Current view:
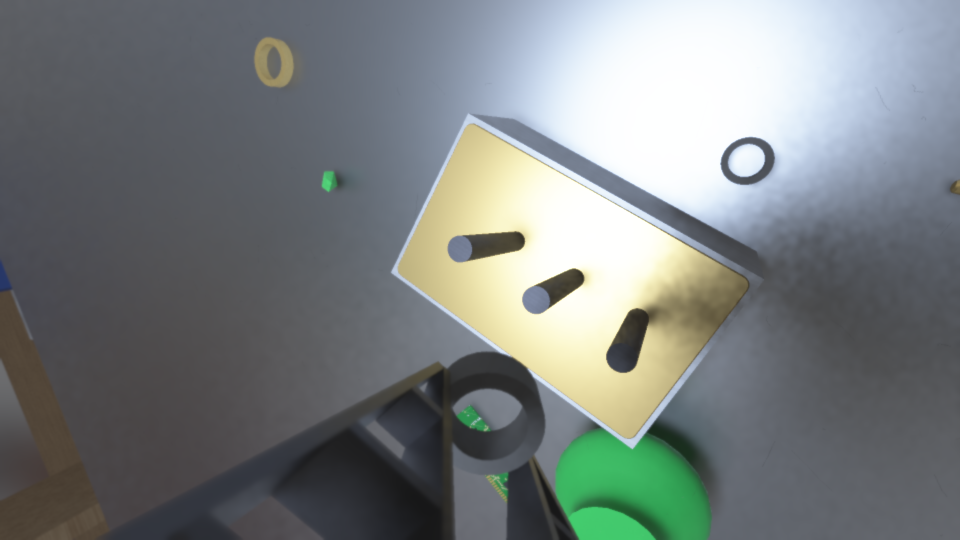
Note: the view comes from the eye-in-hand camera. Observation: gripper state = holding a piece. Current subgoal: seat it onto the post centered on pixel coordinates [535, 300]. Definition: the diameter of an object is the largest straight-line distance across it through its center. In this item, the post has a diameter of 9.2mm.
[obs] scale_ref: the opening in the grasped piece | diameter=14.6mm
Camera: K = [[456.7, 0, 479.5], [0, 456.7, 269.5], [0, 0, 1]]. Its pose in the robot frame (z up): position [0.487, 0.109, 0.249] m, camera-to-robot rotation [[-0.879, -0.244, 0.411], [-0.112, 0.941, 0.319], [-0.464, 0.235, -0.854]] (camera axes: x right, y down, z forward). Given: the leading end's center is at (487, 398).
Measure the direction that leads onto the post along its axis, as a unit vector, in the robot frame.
[0.05, 0.15, -0.99]
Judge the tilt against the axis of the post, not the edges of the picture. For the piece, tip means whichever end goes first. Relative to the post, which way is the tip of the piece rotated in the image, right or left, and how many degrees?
Left, 23 degrees
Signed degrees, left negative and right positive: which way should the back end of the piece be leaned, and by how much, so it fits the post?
-23°
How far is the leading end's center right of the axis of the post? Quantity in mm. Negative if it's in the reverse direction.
7
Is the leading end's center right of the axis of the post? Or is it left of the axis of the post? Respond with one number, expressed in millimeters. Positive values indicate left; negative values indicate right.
-7
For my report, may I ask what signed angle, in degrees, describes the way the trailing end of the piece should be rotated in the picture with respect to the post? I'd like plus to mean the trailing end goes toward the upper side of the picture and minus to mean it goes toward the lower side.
+7°
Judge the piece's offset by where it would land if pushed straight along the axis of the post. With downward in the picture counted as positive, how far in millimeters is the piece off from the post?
+10 mm
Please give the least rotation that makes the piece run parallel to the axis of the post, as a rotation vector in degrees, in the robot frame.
[3, 24, 4]
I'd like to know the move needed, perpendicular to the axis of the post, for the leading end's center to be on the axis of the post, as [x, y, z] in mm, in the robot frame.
[8.6, -8.8, -0.9]
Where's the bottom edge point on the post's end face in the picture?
(535, 314)
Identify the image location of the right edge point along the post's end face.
(549, 301)
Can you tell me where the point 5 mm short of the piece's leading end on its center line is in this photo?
(487, 412)
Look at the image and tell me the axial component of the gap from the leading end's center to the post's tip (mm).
57 mm
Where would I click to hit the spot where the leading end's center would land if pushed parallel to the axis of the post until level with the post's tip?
(555, 334)
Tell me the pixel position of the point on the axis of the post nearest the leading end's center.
(457, 345)
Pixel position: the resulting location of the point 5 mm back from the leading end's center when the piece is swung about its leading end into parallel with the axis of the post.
(477, 408)
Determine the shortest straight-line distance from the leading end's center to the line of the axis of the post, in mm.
12 mm
